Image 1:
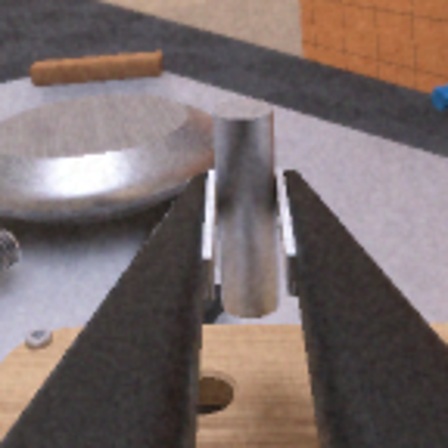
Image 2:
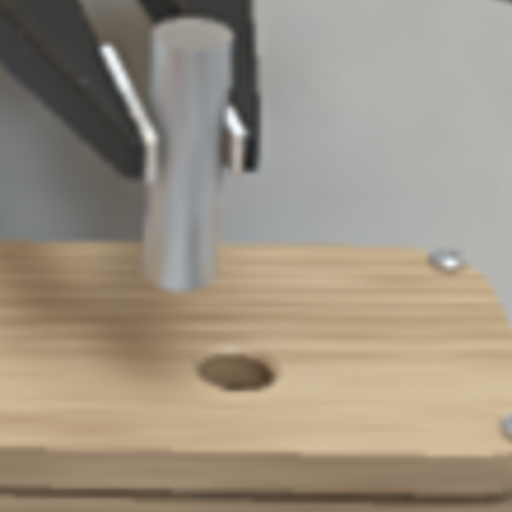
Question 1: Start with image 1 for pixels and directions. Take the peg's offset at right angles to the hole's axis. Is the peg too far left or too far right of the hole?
right
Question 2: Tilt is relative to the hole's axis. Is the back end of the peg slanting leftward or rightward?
It slants rightward.
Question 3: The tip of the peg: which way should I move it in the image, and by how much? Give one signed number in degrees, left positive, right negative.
-2°
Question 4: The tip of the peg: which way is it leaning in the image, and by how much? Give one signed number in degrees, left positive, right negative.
2°
